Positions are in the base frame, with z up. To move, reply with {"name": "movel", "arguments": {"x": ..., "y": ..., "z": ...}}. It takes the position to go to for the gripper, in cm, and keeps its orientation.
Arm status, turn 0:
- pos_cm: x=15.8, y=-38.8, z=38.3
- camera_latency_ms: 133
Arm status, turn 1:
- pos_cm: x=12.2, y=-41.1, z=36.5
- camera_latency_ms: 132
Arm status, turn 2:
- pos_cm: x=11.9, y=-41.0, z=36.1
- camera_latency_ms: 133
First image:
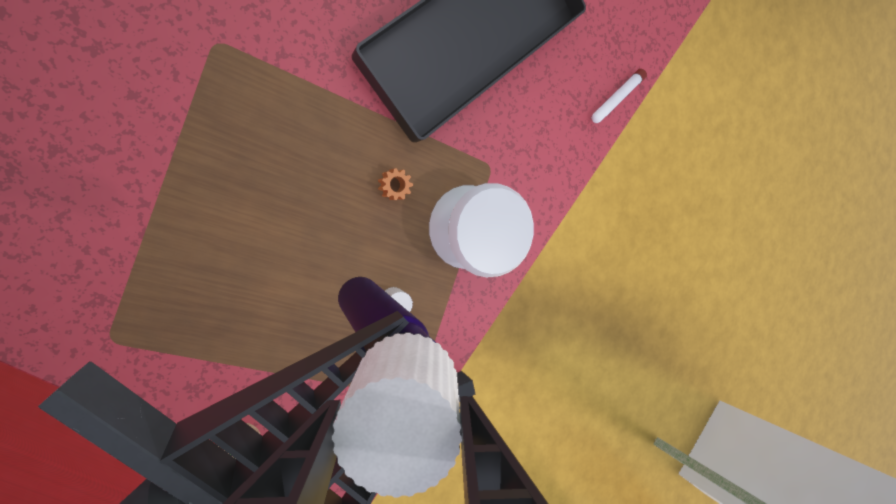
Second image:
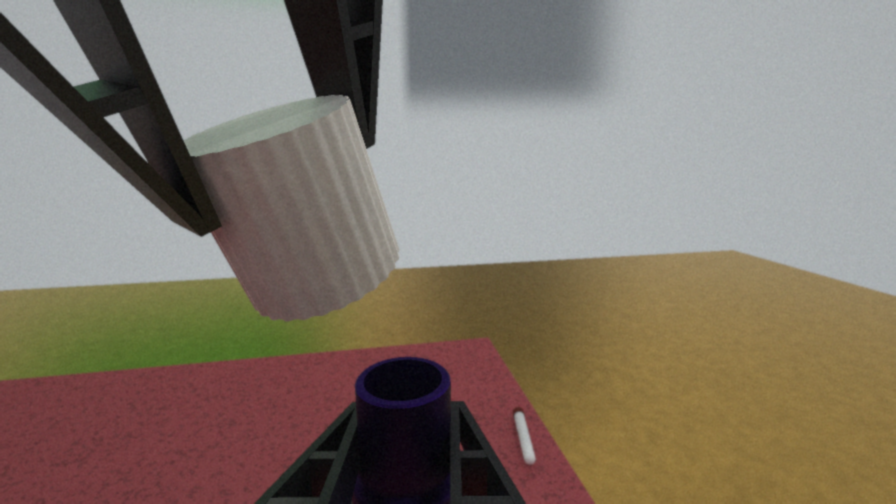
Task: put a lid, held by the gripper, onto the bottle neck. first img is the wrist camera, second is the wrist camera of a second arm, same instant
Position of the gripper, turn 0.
x=15.8, y=-38.8, z=38.3
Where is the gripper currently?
x=11.9, y=-41.0, z=36.1
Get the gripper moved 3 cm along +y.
{"name": "movel", "arguments": {"x": 11.9, "y": -38.0, "z": 36.1}}
